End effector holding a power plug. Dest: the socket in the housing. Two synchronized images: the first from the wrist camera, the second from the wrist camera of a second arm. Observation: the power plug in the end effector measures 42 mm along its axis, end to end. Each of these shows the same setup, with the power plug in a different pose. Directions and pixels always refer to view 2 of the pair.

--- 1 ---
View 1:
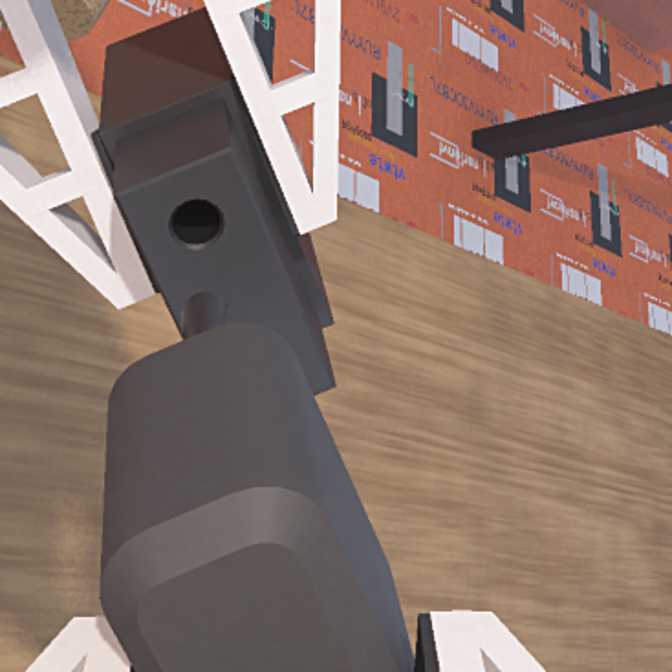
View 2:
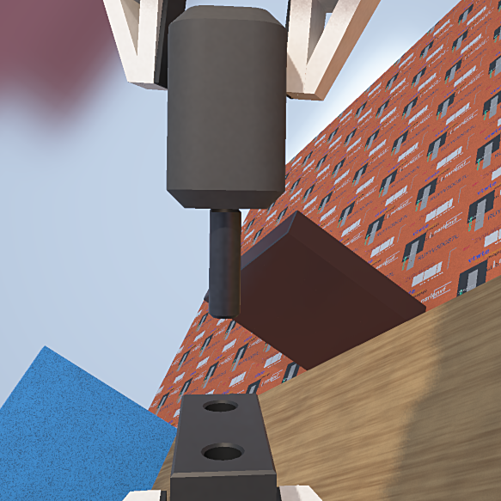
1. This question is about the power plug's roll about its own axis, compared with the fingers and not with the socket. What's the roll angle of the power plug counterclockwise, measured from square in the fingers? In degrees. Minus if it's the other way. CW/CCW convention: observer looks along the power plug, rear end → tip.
23
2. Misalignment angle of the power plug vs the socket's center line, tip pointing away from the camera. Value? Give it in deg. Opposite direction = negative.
0
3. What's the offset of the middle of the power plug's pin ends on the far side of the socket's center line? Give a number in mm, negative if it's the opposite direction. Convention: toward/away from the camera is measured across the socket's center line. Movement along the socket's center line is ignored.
0.2
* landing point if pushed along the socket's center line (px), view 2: (221, 425)

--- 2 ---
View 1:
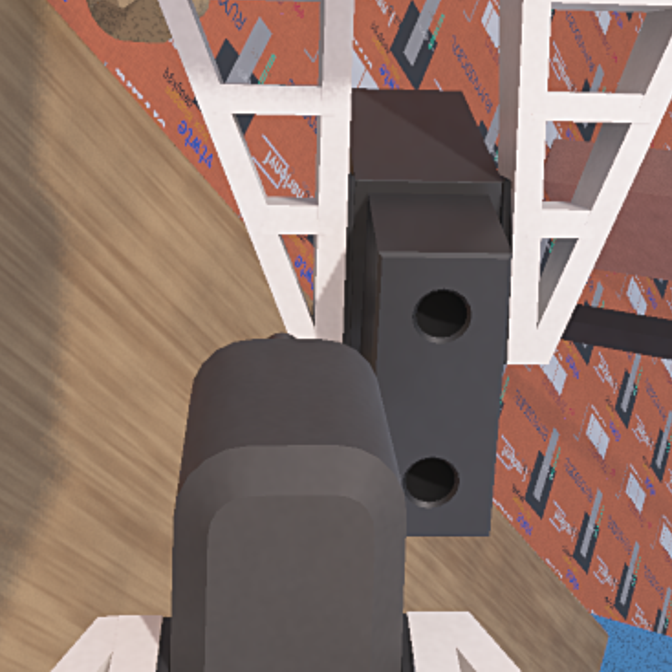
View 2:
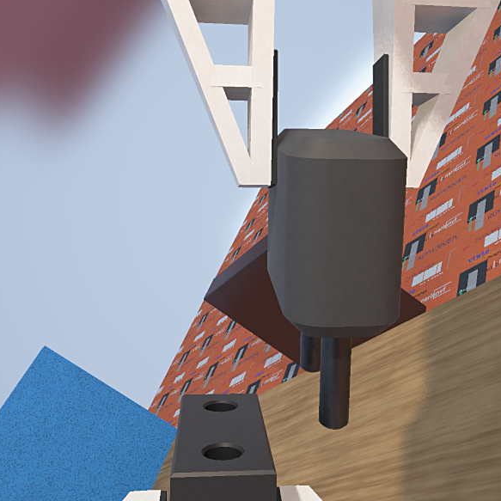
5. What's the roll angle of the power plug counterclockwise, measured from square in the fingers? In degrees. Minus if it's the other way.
0
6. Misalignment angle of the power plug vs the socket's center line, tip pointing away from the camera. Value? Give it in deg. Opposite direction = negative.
9
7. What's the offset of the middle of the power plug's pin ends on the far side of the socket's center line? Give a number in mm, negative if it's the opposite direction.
4.3
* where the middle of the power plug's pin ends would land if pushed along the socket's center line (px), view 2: (321, 417)
